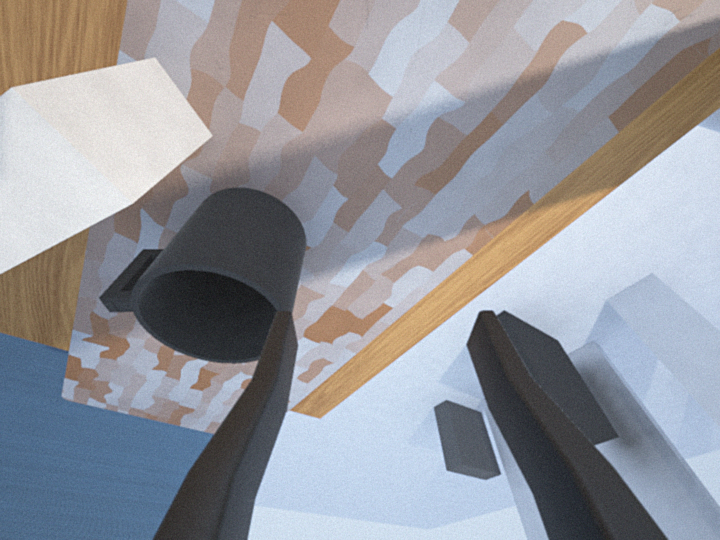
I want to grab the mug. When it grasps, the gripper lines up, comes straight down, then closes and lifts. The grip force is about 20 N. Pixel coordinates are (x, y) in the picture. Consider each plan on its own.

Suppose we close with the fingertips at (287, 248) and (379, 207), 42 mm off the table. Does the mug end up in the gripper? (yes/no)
no

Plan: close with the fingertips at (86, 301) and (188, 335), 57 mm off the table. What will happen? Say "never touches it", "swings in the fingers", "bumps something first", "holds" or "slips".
never touches it

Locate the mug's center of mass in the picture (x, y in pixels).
(229, 267)

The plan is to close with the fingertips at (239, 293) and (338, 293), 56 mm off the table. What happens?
It's held firmly, and lifts cleanly.

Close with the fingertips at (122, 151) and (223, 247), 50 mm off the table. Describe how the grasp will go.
A finger hits the box on the way in.

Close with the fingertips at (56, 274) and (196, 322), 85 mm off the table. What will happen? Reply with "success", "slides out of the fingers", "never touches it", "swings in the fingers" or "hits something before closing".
never touches it
